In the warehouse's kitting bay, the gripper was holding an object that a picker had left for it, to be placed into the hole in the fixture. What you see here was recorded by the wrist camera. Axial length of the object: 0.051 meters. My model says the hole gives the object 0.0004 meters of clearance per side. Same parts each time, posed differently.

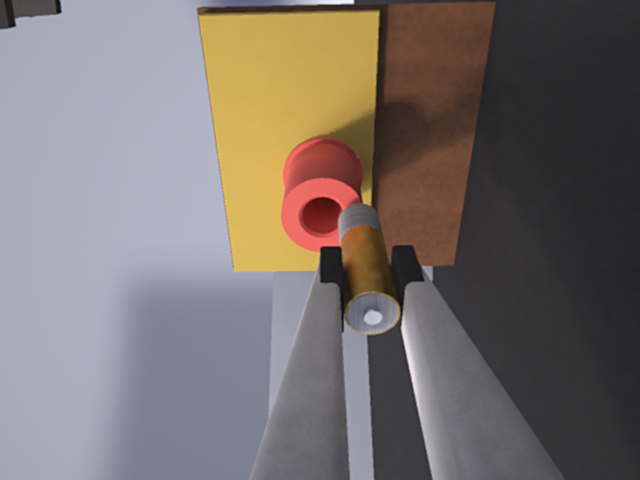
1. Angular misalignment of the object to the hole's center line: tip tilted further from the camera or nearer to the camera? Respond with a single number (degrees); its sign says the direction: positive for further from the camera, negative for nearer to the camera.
0.0

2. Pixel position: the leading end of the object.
(358, 220)

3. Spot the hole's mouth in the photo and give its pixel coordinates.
(322, 217)

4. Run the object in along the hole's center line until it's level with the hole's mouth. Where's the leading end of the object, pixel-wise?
(358, 216)

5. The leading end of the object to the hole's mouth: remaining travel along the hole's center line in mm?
3.0 mm

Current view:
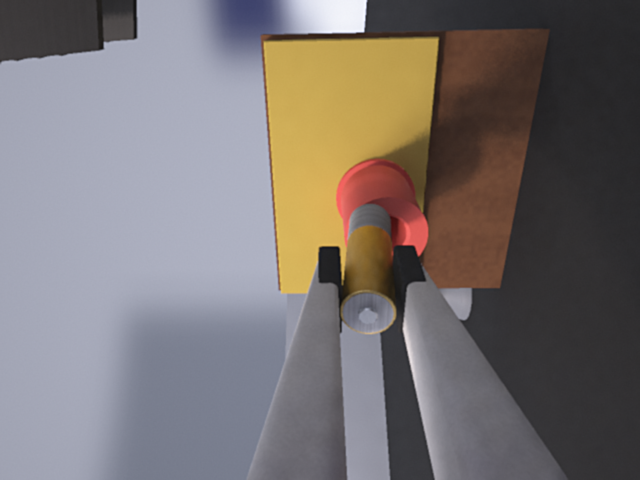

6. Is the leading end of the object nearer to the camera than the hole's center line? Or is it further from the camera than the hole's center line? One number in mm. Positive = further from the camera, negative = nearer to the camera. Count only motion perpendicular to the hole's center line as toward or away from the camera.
-7.5

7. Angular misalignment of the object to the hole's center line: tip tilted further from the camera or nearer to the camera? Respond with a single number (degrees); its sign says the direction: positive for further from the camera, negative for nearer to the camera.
-1.6

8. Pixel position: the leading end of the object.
(369, 221)

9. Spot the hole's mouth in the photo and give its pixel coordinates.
(386, 236)

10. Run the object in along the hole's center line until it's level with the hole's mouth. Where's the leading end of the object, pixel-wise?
(369, 220)

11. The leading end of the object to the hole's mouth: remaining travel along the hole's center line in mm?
0.9 mm
